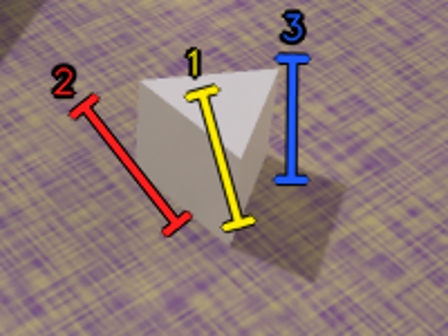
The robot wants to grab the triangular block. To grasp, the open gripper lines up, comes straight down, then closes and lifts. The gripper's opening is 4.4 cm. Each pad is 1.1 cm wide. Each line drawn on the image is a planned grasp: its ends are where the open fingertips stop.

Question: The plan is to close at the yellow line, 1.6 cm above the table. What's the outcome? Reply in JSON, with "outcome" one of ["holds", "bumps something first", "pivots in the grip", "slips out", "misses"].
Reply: {"outcome": "holds"}
